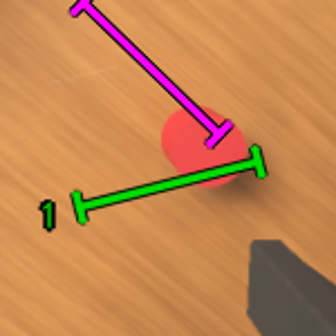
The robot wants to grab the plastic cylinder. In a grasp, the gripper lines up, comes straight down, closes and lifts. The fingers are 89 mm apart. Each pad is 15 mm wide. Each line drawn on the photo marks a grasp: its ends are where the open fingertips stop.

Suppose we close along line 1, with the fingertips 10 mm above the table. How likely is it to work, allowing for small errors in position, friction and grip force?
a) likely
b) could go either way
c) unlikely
c
